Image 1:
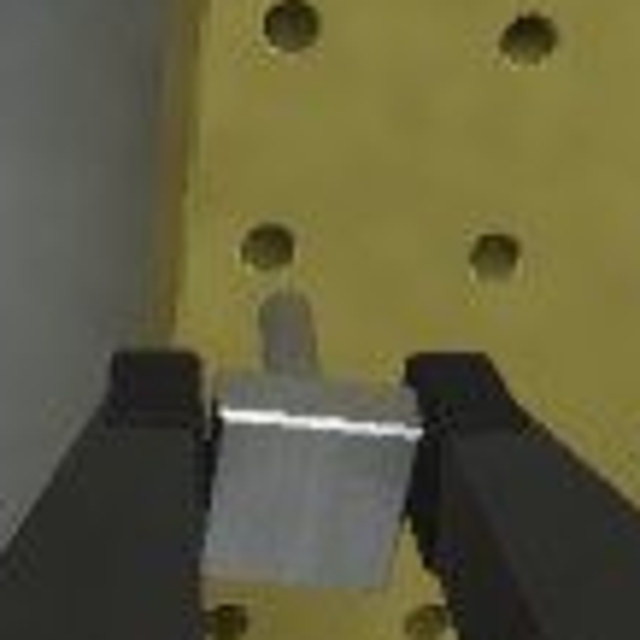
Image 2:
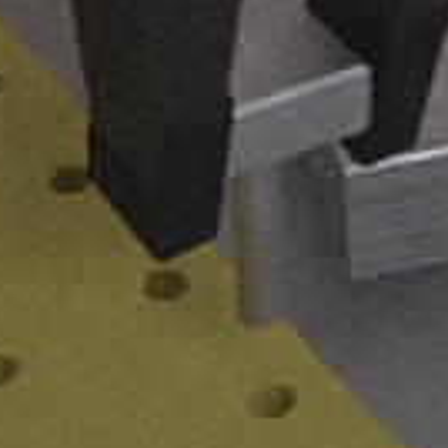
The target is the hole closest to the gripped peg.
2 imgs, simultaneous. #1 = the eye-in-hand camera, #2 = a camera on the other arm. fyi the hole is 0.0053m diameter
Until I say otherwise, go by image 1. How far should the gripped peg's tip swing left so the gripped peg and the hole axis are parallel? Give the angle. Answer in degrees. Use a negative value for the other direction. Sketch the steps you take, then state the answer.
Tip at [285, 314]
30 mm back along its center line: [305, 494]
If it were straight, that would be at [335, 491]
The difference has a component of 29.4 px left
At about 12.46 px/mm, that's 29.4 / 12.46 = 2.4 mm
Its back end leans asin(2.4 / 30) = 5° that way, so its tip points right
Answer: 5
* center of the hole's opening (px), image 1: [268, 251]
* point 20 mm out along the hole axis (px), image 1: [296, 348]
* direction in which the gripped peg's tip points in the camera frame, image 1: [0.02, -0.48, 0.88]
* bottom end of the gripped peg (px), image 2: [260, 313]
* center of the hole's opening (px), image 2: [270, 399]
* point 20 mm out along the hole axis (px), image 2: [254, 265]
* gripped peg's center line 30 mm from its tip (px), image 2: [252, 64]
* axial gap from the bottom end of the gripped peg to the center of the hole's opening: 13.2 mm
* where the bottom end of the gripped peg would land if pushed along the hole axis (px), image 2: [270, 398]
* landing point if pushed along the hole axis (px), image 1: [268, 251]

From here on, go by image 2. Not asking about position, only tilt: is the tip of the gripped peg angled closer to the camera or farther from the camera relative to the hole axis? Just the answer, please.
closer

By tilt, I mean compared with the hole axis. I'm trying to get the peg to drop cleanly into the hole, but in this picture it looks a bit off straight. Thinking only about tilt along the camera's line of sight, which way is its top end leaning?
Away from the camera
